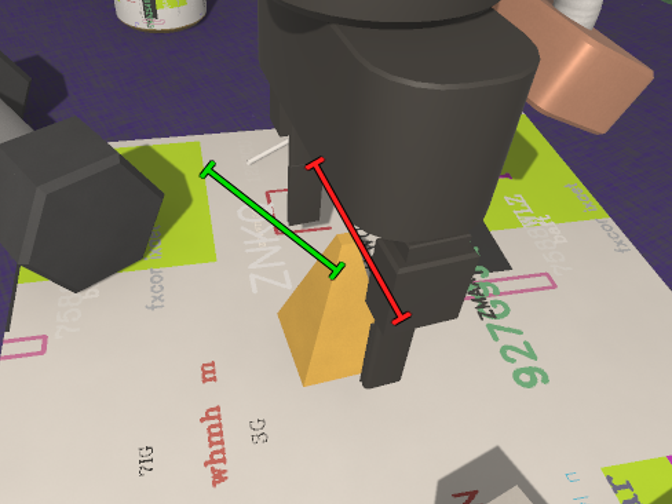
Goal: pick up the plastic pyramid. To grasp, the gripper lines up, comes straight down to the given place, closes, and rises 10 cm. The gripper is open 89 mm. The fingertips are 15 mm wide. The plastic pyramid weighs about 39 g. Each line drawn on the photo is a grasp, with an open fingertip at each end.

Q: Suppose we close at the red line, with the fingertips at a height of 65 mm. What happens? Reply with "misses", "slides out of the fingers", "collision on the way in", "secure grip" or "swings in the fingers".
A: misses
